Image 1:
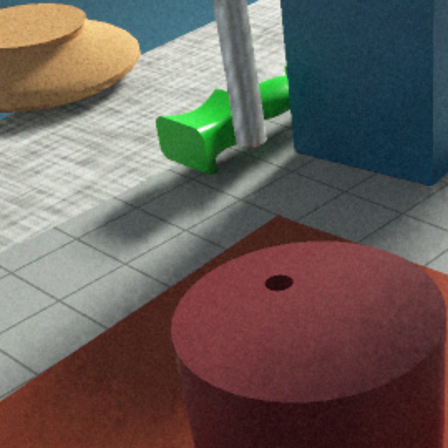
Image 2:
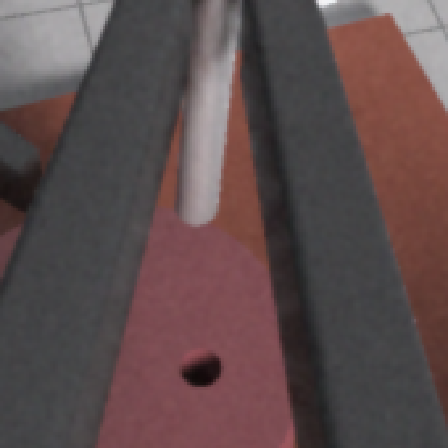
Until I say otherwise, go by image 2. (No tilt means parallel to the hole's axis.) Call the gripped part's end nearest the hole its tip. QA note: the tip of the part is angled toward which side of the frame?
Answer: Left
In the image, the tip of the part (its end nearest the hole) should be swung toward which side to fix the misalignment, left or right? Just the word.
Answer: right
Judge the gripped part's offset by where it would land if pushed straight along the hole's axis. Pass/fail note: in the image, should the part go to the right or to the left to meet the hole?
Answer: To the right
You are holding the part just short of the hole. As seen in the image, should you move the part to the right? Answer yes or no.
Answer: Yes
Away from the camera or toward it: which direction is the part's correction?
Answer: Toward the camera.
